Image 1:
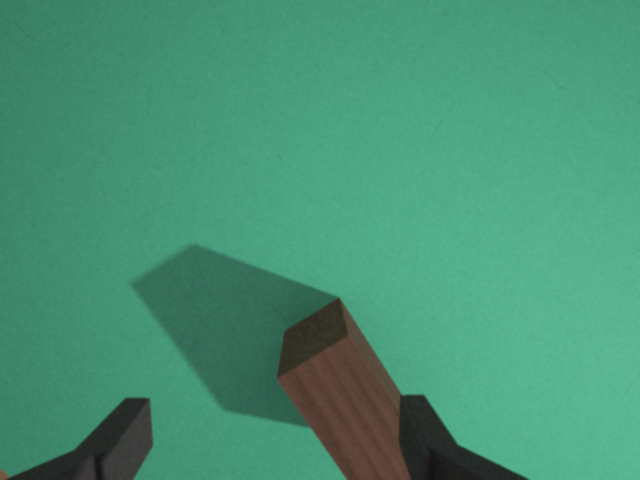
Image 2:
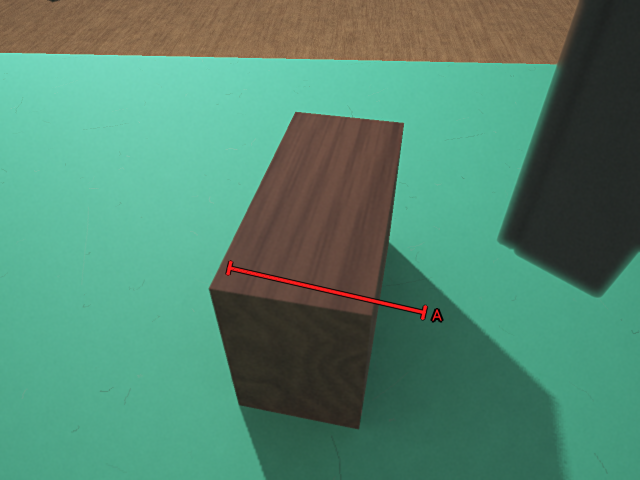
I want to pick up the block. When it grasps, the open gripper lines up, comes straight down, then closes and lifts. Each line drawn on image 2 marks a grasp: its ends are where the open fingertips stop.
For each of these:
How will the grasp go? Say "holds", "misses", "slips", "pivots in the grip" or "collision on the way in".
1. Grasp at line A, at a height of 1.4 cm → holds
